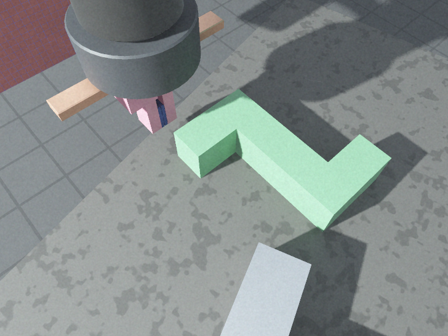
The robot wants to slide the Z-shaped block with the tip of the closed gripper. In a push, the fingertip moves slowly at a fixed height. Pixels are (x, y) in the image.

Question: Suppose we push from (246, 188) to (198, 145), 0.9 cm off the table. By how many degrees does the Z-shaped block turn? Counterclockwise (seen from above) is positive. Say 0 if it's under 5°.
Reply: -9
